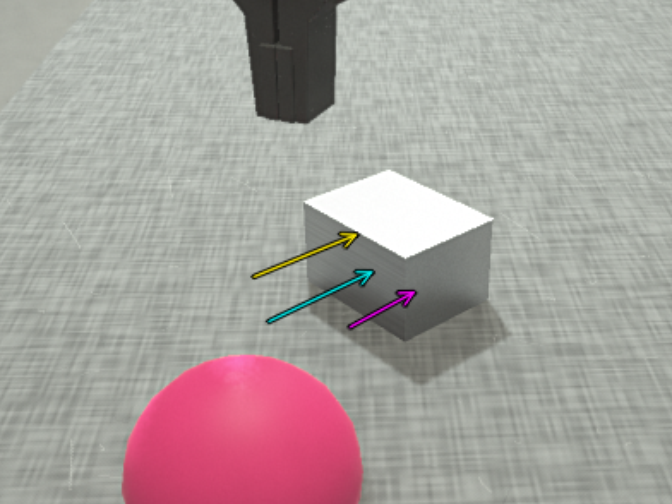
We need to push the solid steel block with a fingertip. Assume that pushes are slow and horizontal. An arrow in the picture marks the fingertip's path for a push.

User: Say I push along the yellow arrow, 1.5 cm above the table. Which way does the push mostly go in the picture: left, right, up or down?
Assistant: right

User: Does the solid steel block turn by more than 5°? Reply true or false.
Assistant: true
